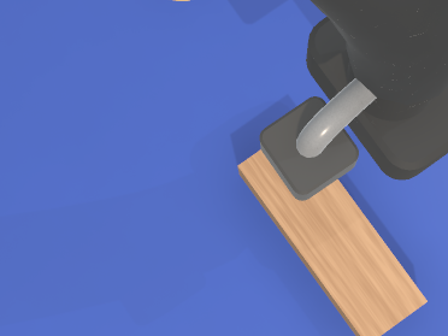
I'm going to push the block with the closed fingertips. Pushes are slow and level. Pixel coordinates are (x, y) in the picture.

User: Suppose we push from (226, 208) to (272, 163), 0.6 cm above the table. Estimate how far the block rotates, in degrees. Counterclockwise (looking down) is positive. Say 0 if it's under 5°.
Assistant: -17
